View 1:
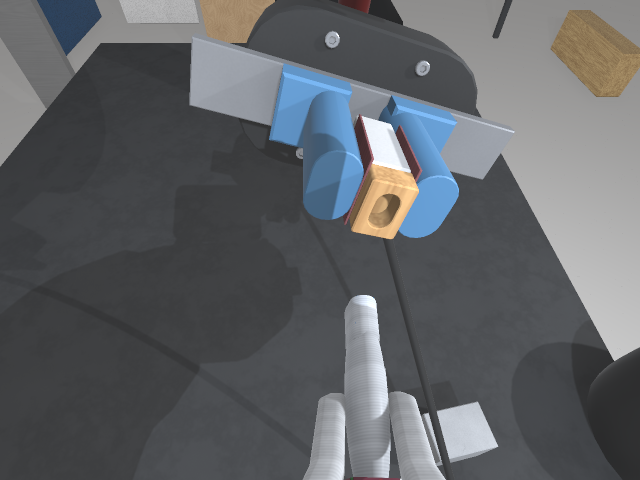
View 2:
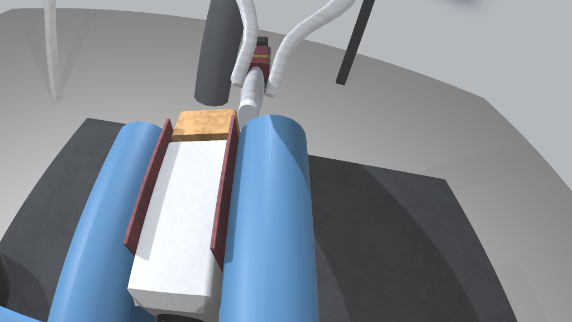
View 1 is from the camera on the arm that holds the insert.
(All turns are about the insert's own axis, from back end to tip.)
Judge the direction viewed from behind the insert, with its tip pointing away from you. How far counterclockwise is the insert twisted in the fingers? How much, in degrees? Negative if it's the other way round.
-17
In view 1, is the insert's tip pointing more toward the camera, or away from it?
Away
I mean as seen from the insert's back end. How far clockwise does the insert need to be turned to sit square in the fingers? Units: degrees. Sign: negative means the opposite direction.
-17
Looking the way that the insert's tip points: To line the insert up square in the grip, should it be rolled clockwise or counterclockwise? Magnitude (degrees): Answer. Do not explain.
Counterclockwise, 17 degrees
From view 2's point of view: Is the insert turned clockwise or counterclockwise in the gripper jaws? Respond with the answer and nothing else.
Counterclockwise
